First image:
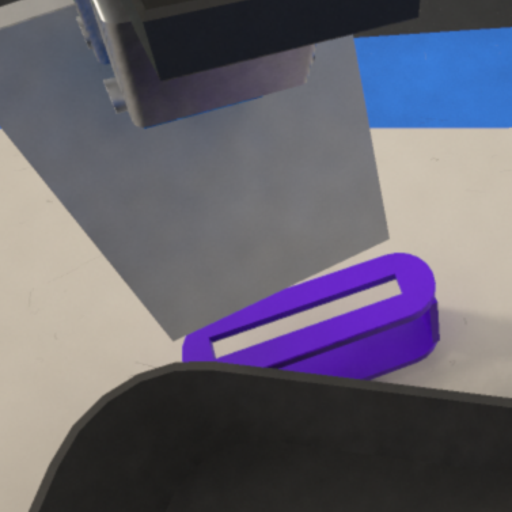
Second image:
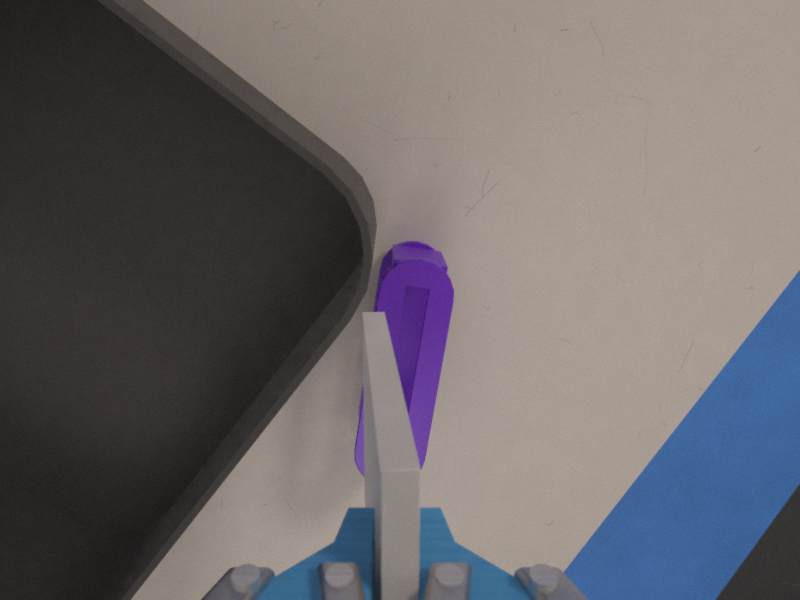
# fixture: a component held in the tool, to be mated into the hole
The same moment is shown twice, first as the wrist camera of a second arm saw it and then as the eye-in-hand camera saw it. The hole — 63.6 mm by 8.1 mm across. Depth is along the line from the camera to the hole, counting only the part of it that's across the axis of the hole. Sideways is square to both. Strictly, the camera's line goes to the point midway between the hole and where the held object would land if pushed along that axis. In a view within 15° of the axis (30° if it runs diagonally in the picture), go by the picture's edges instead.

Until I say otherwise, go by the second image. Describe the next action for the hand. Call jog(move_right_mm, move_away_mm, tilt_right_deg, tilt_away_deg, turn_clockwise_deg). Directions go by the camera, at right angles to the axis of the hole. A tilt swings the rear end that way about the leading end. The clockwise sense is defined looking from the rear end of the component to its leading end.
jog(9.4, 2.9, -4, -1, 9)

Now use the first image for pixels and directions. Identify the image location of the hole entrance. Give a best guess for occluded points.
(307, 315)

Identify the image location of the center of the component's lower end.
(282, 280)

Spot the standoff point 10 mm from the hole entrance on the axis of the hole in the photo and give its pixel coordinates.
(300, 300)

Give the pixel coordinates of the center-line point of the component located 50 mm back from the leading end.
(219, 140)

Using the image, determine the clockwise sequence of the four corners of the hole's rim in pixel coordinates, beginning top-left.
(208, 337), (394, 273), (403, 293), (213, 359)

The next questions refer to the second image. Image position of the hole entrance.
(403, 375)

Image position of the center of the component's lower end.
(374, 413)

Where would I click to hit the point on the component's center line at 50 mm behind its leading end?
(385, 513)

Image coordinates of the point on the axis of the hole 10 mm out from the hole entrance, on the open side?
(404, 385)

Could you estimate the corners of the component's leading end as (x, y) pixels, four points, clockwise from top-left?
(362, 312), (384, 311), (385, 507), (364, 507)

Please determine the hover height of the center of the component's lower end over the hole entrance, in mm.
38.5 mm

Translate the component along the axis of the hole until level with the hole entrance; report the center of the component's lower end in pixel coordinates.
(376, 367)

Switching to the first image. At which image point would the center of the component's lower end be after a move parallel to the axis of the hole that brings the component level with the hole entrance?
(310, 341)

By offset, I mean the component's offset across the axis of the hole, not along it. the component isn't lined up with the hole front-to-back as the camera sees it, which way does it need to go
back, away from the camera

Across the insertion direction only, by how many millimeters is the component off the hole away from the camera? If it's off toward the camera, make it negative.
-9.5 mm
